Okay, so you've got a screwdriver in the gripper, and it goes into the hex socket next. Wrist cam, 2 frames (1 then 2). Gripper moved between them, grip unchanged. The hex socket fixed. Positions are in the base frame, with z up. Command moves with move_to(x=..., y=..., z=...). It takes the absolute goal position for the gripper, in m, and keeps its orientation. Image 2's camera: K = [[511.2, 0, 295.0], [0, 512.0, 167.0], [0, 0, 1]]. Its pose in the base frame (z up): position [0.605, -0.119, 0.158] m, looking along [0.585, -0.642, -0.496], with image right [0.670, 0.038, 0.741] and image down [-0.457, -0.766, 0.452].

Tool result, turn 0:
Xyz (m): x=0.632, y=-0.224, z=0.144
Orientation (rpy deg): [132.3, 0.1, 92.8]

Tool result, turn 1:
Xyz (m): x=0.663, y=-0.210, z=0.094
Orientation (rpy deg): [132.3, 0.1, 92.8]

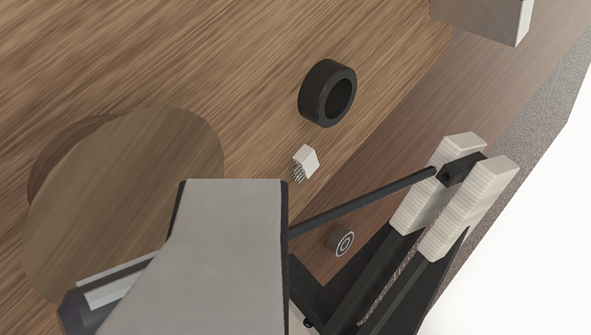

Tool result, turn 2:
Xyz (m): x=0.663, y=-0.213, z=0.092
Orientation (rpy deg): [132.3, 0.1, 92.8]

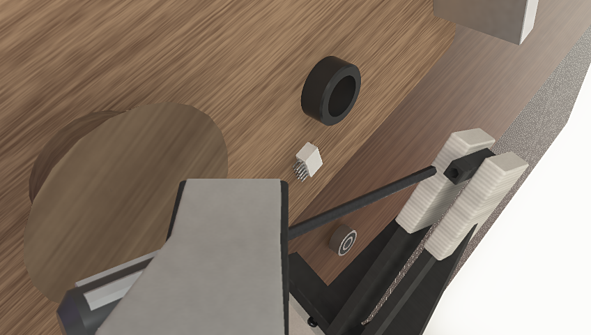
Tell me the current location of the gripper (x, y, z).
x=0.663, y=-0.213, z=0.092

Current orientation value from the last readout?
[132.3, 0.1, 92.8]
